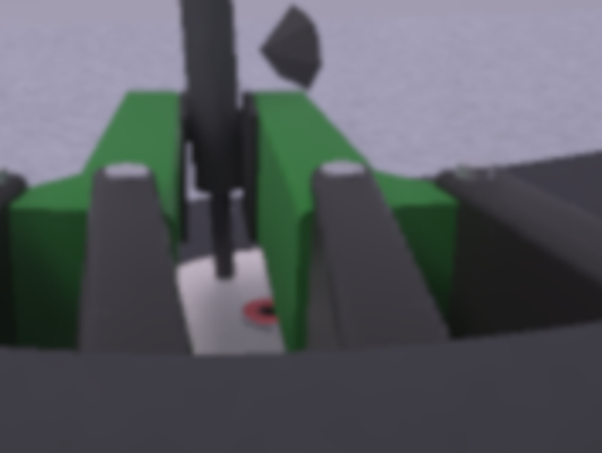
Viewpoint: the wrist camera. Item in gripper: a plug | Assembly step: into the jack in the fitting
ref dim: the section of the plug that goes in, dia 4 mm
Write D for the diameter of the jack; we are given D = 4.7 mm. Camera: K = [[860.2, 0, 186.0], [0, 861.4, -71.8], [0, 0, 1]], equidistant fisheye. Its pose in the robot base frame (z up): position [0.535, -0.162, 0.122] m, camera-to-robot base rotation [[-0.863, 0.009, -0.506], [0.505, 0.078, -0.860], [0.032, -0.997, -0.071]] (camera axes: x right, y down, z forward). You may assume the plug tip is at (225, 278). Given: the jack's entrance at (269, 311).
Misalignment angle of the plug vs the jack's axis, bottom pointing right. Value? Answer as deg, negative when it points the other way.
6
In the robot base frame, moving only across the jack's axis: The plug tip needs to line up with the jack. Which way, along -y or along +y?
+y
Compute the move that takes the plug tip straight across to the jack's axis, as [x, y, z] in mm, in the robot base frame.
[-5.9, 6.0, 0.0]
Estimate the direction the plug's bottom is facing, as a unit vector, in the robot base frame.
[-0.07, 0.08, -0.99]
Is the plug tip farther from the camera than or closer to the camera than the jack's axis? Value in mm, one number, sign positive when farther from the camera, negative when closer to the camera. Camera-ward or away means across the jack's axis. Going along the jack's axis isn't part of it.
1.3
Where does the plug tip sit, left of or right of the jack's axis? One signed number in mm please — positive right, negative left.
-8.3
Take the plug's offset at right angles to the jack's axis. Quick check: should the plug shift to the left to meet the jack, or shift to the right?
It should shift to the right.
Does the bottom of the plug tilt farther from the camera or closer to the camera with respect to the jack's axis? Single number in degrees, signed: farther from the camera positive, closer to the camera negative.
-1
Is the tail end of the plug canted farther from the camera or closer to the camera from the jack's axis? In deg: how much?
Farther, 1 deg
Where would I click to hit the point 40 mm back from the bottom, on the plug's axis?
(210, 64)
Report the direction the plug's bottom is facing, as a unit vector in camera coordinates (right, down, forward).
[0.07, 1.00, 0.04]
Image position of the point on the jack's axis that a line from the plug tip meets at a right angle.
(271, 284)
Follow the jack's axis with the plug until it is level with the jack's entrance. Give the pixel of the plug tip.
(223, 305)
